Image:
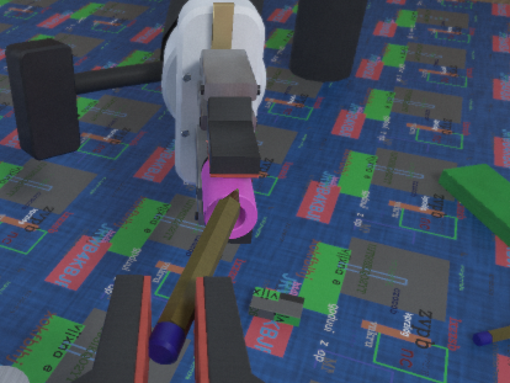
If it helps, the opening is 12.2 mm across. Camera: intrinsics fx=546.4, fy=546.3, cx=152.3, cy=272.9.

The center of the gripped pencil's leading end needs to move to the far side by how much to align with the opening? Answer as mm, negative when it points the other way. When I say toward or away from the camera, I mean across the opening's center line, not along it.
18.5

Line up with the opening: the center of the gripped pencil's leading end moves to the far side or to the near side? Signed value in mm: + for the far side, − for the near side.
18.5

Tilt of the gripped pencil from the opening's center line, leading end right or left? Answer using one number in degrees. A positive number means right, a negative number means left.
17

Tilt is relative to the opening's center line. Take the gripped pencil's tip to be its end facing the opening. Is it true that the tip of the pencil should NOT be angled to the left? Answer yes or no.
no
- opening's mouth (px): x=230, y=217
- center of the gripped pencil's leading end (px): x=237, y=189
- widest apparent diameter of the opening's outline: 30 px
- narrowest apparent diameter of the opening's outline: 25 px
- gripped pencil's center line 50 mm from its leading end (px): x=200, y=268
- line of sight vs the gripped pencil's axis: 32°
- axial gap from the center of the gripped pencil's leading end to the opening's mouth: 10.0 mm
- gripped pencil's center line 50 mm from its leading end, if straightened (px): x=250, y=273
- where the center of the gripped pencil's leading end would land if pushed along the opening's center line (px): x=235, y=176
